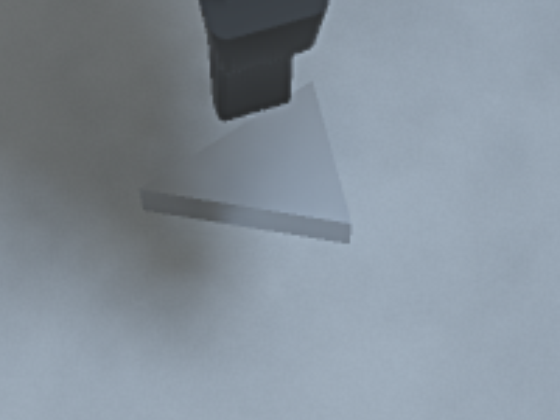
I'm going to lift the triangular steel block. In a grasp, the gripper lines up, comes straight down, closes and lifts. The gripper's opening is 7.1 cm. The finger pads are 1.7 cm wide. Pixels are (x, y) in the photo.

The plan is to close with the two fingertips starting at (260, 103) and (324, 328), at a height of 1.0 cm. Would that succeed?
Yes.
